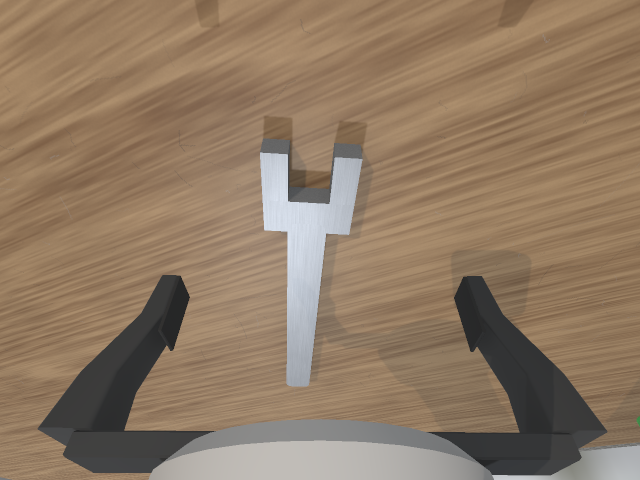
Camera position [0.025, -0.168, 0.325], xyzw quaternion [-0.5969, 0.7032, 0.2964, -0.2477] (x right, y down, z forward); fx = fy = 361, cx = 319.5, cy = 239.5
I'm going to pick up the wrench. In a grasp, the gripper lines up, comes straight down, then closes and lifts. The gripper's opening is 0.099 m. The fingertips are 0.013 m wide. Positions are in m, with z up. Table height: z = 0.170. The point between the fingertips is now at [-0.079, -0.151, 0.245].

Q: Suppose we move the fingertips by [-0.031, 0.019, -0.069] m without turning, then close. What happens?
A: It swings in the fingers, since they grip too far from its center of mass.

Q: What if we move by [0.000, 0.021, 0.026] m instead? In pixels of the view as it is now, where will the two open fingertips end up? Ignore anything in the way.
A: [103, 358] and [413, 359]

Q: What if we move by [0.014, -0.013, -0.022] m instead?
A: [218, 214] and [482, 215]
